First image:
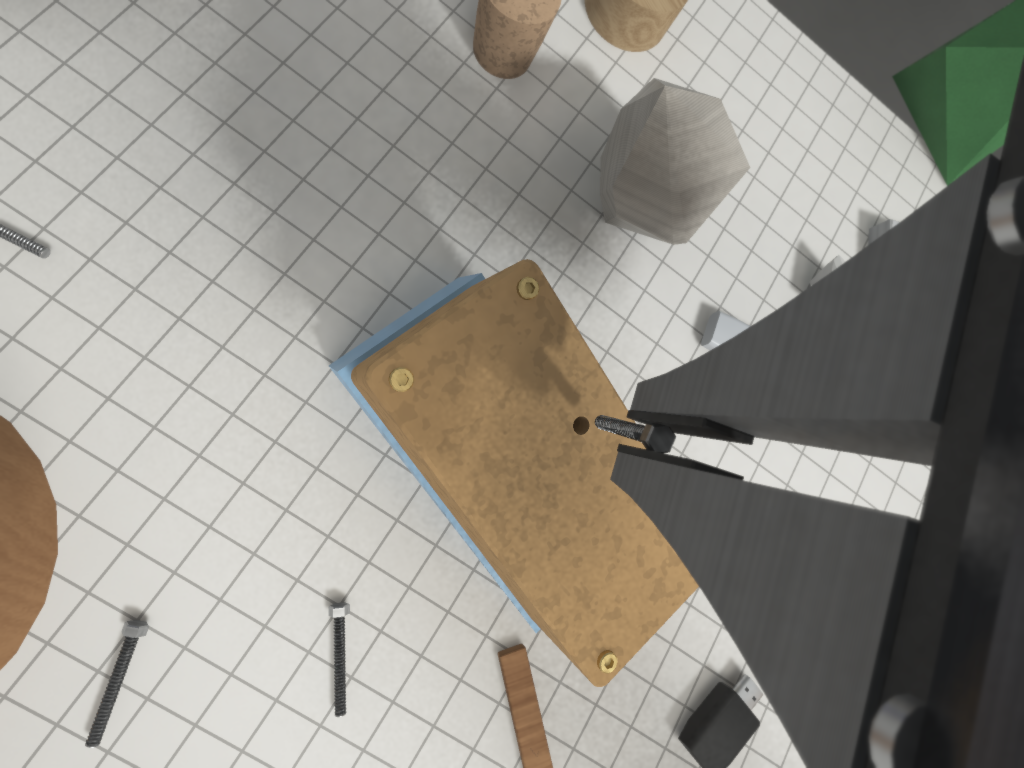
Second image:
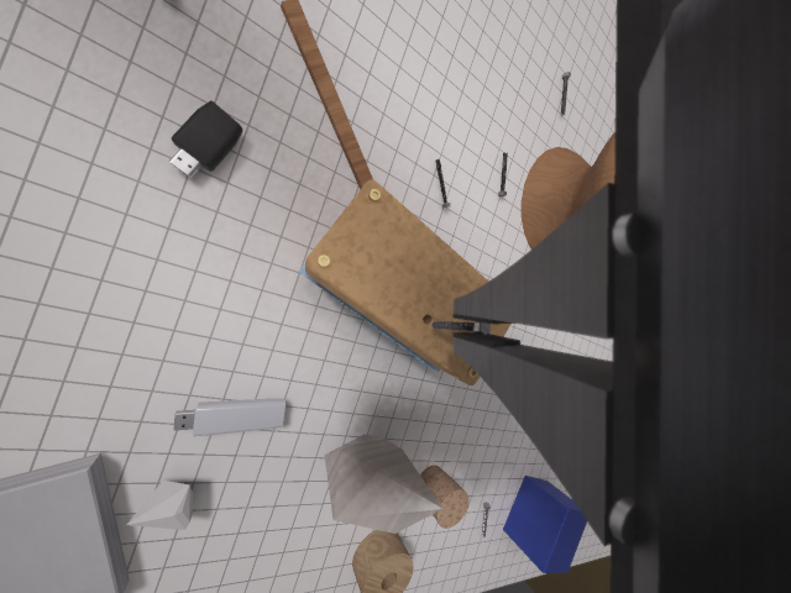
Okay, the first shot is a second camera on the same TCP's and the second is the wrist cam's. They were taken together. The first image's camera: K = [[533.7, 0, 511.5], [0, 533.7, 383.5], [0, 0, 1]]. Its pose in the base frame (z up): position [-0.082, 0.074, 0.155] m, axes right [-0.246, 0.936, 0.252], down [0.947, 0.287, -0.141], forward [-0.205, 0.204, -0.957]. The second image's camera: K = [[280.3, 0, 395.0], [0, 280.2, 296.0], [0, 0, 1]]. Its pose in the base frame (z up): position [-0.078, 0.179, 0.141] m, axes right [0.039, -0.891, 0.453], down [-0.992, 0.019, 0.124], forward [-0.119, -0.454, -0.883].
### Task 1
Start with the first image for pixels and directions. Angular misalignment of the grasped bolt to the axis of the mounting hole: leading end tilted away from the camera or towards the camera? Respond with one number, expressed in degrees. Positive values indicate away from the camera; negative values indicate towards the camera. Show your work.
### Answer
Leading end at [601, 421]
20 mm back along its center line: [643, 433]
If it were straight, that would be at [661, 431]
The difference has a component of 16.4 px towards the camera
At about 4.86 px/mm, that's 16.4 / 4.86 = 3.4 mm
Its tail end leans asin(3.4 / 20) = 10° that way, so its leading end points away from the camera
So: 10
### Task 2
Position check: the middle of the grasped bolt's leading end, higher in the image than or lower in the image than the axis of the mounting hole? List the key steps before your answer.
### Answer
Leading end at [601, 421], mounting hole at [581, 425]
Gap along the axis ≈ 7.3 mm
Pushed straight in, it lands at [583, 419]
Its miss has a component of 6.8 px up in the image
Scale that way ≈ 4.56 px/mm
Offset = 6.8 / 4.56 = 1.5 mm
So: higher
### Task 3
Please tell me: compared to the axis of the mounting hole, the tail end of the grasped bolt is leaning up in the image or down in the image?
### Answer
down
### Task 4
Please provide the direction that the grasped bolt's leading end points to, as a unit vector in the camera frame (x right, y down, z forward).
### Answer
[-0.20, -0.03, 0.98]
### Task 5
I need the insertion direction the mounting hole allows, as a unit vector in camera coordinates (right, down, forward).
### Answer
[-0.37, -0.02, 0.93]
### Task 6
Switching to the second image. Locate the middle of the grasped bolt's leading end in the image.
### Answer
[434, 324]
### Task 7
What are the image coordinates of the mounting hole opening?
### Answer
[427, 319]
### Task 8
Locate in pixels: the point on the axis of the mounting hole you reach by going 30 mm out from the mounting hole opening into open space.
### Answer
[467, 327]
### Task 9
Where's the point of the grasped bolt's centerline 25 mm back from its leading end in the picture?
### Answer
[481, 327]
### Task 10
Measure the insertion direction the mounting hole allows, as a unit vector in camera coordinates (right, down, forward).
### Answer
[-0.31, -0.01, 0.95]
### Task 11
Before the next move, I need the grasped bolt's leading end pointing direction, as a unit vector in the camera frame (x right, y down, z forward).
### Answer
[-0.46, 0.06, 0.89]
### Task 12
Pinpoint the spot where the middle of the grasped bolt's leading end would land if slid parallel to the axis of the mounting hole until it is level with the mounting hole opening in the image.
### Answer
[427, 322]
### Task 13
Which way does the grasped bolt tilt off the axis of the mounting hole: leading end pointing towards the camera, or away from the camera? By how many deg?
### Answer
towards, 8 deg
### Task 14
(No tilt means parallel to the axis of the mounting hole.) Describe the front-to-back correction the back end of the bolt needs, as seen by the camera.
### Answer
Leaning toward the camera
